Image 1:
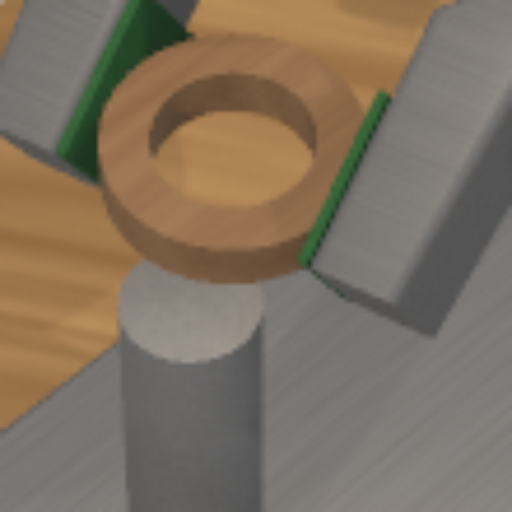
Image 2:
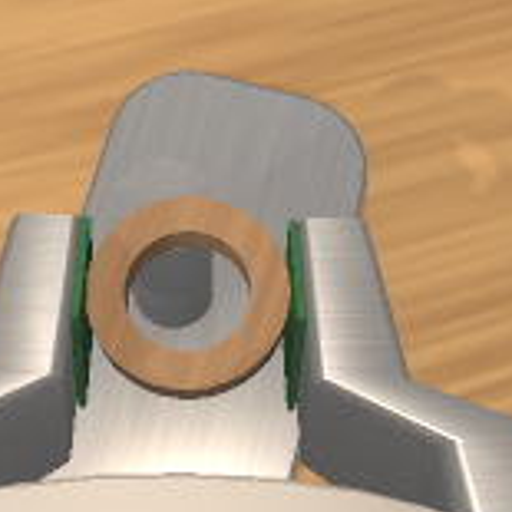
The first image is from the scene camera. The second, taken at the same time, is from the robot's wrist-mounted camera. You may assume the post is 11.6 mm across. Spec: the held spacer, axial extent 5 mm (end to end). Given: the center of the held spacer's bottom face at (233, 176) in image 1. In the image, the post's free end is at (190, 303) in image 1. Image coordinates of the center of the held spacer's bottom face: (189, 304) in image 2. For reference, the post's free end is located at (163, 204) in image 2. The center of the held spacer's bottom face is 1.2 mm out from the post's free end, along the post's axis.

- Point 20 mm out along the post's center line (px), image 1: (186, 141)
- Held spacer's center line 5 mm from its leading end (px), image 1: (233, 139)
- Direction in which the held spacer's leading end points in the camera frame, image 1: [0.01, 0.62, 0.78]
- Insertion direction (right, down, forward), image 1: [0.01, 0.66, 0.75]
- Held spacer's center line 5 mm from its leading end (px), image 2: (187, 290)
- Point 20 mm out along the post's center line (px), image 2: (155, 138)
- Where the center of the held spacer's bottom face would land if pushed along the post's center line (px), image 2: (189, 306)
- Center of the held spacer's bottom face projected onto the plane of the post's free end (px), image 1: (233, 185)
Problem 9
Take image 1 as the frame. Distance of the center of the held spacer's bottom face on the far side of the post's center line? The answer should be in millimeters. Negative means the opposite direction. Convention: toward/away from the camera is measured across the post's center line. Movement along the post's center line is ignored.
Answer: 12.0
